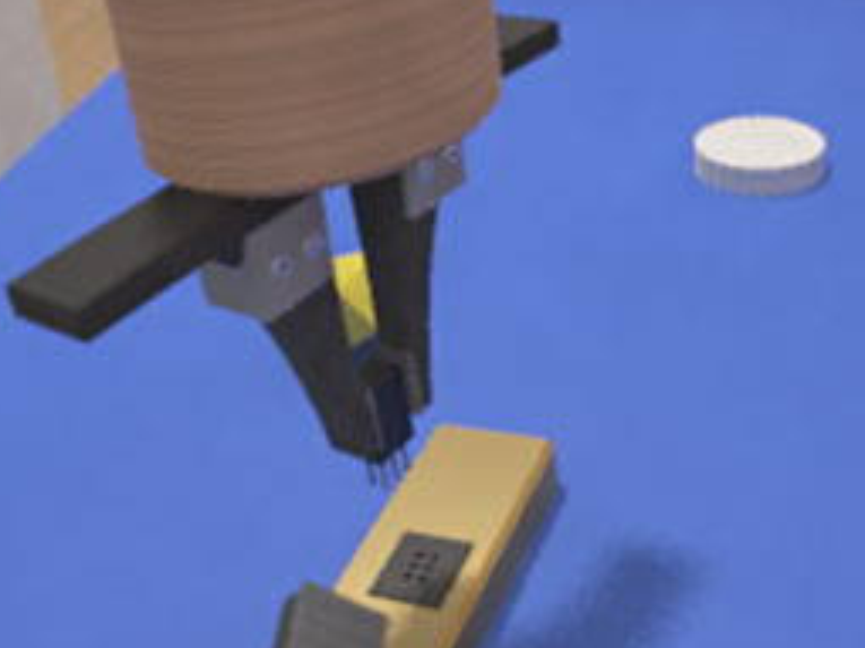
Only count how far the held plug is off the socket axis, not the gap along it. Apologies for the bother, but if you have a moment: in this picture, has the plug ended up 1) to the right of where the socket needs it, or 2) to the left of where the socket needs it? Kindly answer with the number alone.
2
